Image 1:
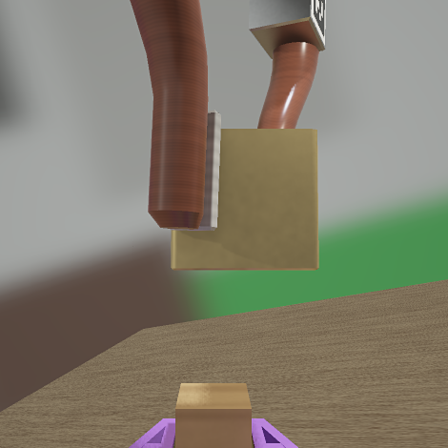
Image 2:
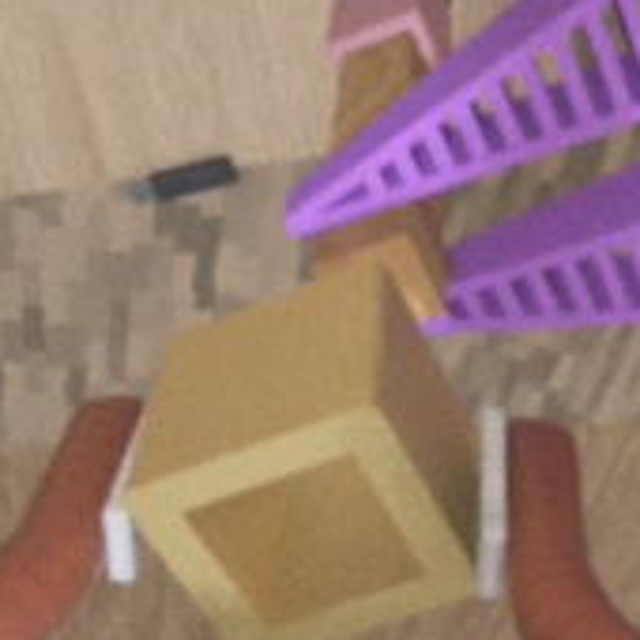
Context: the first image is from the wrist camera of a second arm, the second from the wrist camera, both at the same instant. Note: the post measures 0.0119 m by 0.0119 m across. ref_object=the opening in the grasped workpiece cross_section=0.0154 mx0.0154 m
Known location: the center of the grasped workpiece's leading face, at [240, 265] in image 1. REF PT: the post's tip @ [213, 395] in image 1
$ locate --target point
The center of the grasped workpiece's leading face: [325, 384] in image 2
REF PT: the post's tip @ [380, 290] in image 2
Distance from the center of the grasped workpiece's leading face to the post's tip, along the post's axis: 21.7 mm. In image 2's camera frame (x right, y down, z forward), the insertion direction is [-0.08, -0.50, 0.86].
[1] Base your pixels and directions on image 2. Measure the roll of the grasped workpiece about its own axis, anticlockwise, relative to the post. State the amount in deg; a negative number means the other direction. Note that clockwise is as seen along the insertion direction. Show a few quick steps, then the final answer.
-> Across its leading end, its midline runs from [221, 422] to [431, 346]
Matched to the post, that would run from [221, 421] to [432, 346]
So it's rolled about 1° anticlockwise
So: 1

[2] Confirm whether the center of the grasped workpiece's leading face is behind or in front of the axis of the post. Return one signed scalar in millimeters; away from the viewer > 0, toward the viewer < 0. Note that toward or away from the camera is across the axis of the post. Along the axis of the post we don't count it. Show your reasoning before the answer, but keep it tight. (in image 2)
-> Image 2: leading end at [325, 384], post at [380, 290]
Image 1: leading end at [240, 265], post at [213, 395]
Let g be the gap along the axis, d the offset away from image 2's camera, and s the offset to the right in image 2
s ≈ -5.0 mm
In image 2 it looks 9.6 mm out along the axis: 0.55 g + 0.83 d + 0.03 s = 9.6
In image 1 it looks 21.5 mm out along the axis: 0.94 g + 0.16 d - 0.29 s = 21.5
Solving: g = 21.8 mm, d = -2.7 mm
So: -2.7

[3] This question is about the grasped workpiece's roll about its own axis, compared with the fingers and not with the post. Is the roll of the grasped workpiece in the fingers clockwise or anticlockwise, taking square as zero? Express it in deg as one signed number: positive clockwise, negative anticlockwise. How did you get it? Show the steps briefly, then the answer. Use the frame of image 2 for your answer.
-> Across its leading end, its midline runs from [221, 422] to [431, 346]
Square in the fingers, that would run from [207, 381] to [440, 387]
So it's rolled about 26° anticlockwise
So: -26

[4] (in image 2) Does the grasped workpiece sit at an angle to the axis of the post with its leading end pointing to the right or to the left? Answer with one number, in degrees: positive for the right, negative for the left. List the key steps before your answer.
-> Leading end at [325, 384]
20 mm back along its center line: [309, 529]
If it were straight, that would be at [309, 529]
The difference has a component of 0.0 px to the left
At about 11.88 px/mm, that's 0.0 / 11.88 = 0.0 mm
Its rear end leans asin(0.0 / 20) = 0° that way
So: 0
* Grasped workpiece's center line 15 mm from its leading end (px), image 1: [239, 182]
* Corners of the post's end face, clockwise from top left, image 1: [181, 383], [245, 383], [251, 408], [175, 408]
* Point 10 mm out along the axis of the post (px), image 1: [213, 335]
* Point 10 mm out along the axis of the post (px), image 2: [377, 340]
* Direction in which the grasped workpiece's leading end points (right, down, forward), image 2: [-0.08, -0.50, 0.86]
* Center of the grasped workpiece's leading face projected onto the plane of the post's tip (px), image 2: [338, 268]
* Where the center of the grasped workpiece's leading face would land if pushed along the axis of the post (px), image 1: [240, 388]

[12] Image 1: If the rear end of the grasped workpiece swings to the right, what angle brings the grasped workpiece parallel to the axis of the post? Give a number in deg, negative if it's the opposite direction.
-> 0
